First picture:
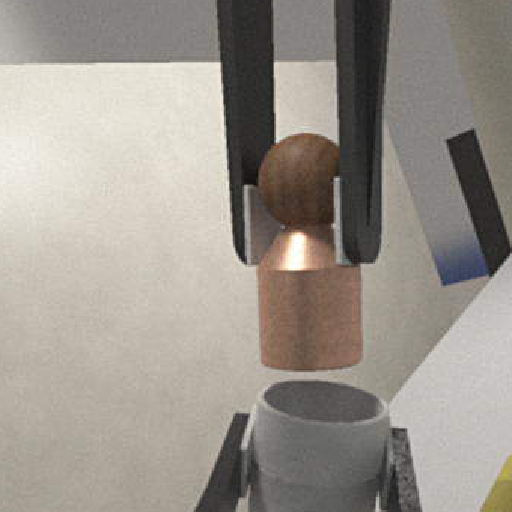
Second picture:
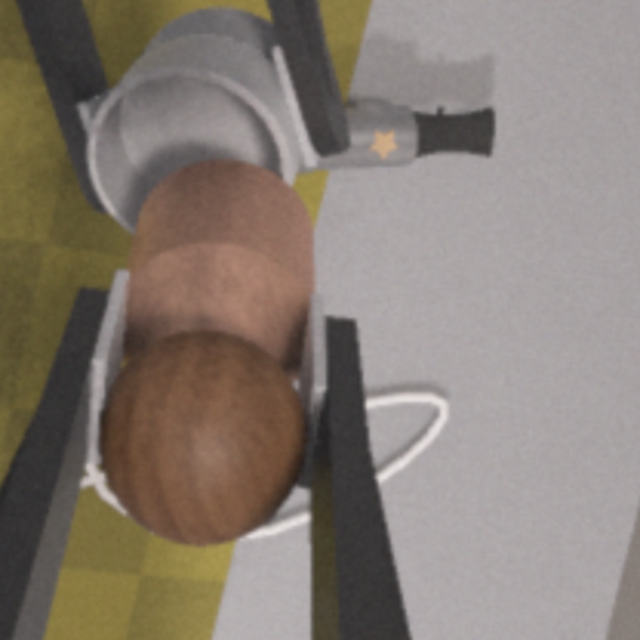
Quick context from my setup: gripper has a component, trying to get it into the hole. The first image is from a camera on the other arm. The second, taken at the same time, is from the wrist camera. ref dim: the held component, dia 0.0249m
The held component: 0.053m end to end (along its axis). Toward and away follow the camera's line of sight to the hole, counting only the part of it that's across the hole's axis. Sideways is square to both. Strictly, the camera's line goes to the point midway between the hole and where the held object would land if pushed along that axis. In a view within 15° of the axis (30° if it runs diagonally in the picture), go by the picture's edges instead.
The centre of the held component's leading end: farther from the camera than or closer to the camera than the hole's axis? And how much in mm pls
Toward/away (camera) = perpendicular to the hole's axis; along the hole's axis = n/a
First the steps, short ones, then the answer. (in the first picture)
The first picture: leading end at x=311, y=361, hole at x=323, y=399
The second picture: leading end at x=225, y=237, hole at x=187, y=166
Let g be the gap along the axis, d the offset away from the first picture's camera, and s the offset to the right in the first picture
s ≈ -3.8 mm
In the first picture it looks 8.9 mm out along the axis: 0.95 g + 0.32 d + 0.01 s = 8.9
In the second picture it looks 9.4 mm across the axis (right is positive): 0.73 d - 0.68 s = 9.4
Solving: g = 6.3 mm, d = 9.3 mm
Final answer: farther, 9.3 mm

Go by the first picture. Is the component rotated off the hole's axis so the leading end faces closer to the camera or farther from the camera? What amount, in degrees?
closer, 4°

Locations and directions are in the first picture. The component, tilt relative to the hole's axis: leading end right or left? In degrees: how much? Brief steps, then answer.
Leading end at x=311, y=361
50 mm back along its center line: x=305, y=147
If it were straight, that would be at x=333, y=146
The difference has a component of 28.2 px left
At about 4.41 px/mm, that's 28.2 / 4.41 = 6.4 mm
Its tail end leans asin(6.4 / 50) = 7° that way, so its leading end points right
Final answer: right, 7°

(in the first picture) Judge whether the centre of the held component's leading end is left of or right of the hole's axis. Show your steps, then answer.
Leading end at x=311, y=361, hole at x=323, y=399
Gap along the axis ≈ 6.2 mm
Pushed straight in, it lands at x=309, y=385
Its miss has a component of 16.0 px left
Scale that way ≈ 4.21 px/mm
Offset = 16.0 / 4.21 = 3.8 mm
Final answer: left

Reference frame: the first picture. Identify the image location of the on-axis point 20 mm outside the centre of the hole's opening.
x=333, y=314

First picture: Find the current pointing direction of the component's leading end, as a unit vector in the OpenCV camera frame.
[0.02, 0.99, 0.15]

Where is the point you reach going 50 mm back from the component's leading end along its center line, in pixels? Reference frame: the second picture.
x=196, y=488

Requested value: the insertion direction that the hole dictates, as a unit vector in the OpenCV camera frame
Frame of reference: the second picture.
[0.20, -0.41, 0.89]

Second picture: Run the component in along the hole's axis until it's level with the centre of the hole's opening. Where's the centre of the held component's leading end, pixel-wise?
x=233, y=216
